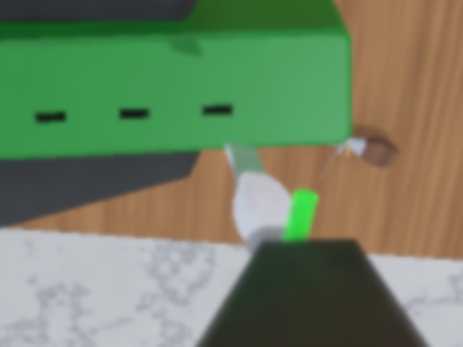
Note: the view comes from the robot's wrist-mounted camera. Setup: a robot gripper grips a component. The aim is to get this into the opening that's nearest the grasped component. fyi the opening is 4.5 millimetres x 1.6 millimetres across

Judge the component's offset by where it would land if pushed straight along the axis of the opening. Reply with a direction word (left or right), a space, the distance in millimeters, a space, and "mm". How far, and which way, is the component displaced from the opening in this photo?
right 3 mm
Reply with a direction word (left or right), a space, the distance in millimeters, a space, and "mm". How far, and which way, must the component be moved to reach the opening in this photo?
left 3 mm
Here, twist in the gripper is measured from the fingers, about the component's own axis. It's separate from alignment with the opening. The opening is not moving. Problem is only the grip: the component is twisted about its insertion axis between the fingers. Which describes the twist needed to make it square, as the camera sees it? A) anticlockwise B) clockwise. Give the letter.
A
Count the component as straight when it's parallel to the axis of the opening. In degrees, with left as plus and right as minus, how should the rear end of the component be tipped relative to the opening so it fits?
+5.9°
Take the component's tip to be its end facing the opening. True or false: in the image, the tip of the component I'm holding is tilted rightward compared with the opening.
False
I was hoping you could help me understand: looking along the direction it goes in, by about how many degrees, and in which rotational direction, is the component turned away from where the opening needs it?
14.3° clockwise
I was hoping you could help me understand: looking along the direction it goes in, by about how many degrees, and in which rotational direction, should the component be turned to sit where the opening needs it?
14.3° counterclockwise
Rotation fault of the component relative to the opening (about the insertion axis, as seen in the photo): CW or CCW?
CW
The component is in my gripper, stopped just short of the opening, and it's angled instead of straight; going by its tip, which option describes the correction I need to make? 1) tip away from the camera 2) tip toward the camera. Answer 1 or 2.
1
